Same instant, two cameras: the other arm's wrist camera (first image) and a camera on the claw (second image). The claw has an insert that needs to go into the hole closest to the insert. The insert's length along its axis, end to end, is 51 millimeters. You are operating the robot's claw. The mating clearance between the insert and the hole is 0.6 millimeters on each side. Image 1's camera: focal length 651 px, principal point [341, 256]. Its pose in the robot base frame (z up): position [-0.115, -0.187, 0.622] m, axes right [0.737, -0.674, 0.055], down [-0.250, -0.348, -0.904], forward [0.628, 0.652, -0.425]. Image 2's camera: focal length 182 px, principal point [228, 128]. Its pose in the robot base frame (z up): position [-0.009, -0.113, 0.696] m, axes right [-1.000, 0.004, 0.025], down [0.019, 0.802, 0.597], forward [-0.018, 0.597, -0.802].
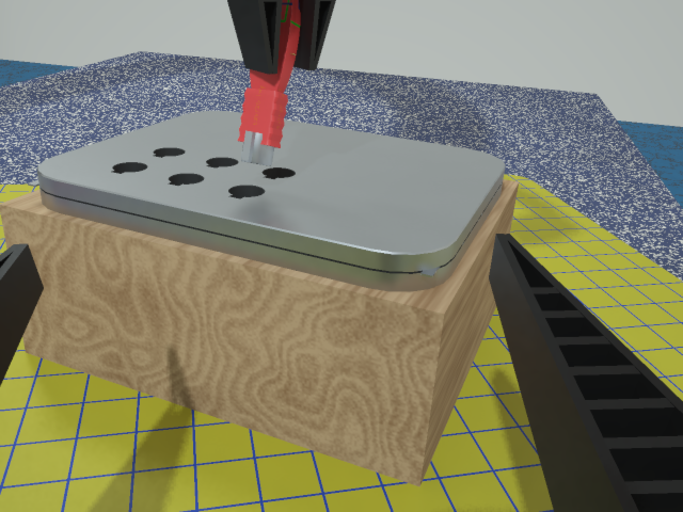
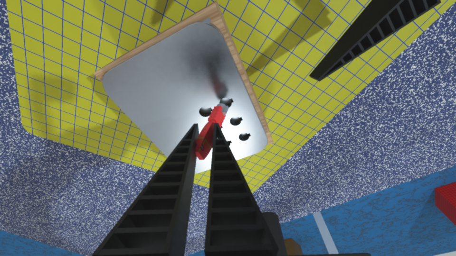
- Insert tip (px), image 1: [256, 163]
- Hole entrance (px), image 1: [246, 190]
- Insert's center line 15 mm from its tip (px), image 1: [264, 112]
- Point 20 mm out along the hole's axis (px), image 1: [246, 123]
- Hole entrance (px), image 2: [225, 103]
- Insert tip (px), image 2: [222, 107]
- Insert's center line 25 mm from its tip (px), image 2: [212, 128]
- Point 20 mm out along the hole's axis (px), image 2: [226, 115]
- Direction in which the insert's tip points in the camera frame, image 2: [0.28, -0.70, 0.66]
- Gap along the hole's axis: 8 mm
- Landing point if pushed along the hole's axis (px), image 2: [222, 102]
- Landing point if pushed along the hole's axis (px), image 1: [256, 189]
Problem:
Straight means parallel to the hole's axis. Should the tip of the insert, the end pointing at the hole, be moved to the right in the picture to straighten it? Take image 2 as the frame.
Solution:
No
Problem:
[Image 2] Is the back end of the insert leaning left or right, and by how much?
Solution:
Left, 17°
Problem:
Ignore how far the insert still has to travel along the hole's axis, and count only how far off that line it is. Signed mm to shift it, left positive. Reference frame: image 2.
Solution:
-3 mm
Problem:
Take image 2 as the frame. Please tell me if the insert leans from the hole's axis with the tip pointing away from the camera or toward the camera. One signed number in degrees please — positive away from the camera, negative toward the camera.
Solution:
-10
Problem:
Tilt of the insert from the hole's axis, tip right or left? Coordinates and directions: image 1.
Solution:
Left
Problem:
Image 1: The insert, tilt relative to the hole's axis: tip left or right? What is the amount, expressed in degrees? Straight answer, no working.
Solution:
9 degrees left
